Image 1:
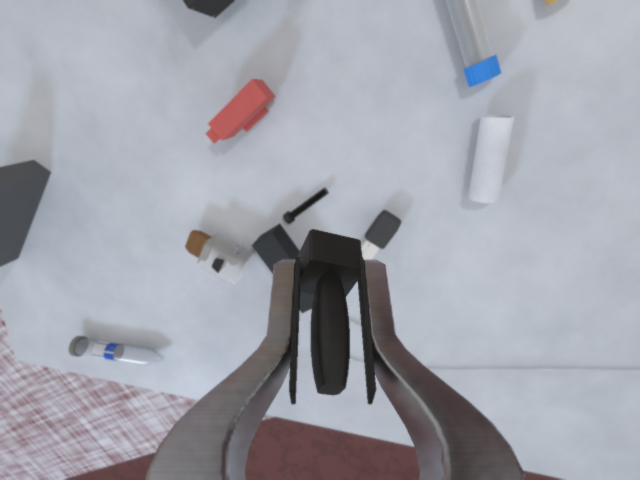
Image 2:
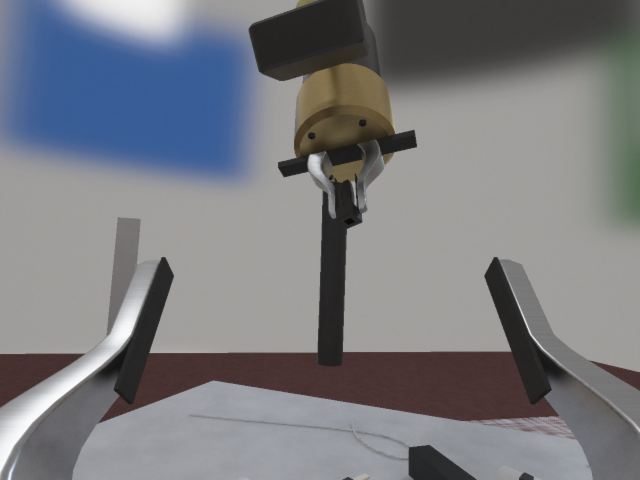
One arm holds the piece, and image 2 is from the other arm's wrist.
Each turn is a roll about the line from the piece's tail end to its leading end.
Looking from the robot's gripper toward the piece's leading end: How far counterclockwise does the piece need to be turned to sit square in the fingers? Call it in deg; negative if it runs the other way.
19
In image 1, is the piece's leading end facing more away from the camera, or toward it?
away
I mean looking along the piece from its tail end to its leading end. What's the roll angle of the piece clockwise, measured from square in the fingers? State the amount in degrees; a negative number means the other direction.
19
